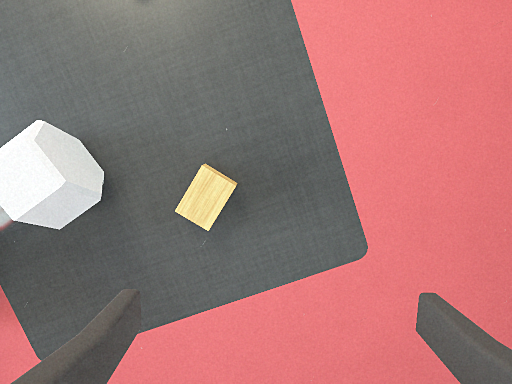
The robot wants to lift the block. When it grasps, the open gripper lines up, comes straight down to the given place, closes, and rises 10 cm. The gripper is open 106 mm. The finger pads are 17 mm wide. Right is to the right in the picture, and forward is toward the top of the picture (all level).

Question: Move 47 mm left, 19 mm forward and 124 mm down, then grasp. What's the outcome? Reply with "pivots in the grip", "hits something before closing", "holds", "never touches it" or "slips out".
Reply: holds
